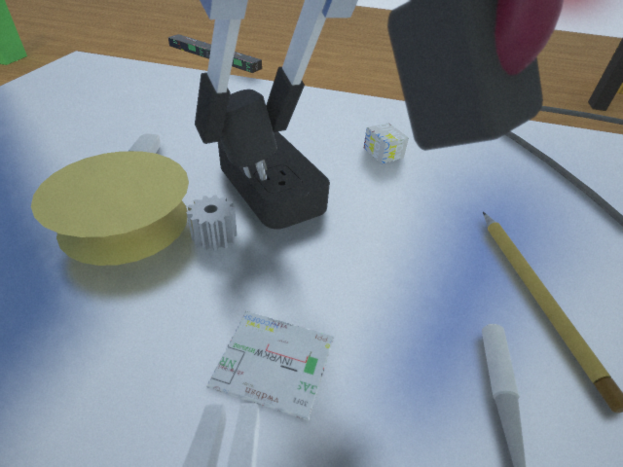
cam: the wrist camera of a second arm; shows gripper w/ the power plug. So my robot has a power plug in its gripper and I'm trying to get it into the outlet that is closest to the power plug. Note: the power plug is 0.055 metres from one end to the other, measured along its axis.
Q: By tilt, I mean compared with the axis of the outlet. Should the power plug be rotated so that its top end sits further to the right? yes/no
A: yes

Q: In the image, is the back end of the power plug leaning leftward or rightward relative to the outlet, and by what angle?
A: Leftward, 14°

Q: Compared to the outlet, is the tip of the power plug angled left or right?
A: Right.

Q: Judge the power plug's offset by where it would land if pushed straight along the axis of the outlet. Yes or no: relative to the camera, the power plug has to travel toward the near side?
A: No

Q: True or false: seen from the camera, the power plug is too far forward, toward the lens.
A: True

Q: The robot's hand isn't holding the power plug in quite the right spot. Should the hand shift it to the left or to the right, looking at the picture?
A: It should shift it to the right.

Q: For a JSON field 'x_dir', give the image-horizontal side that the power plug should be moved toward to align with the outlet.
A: right
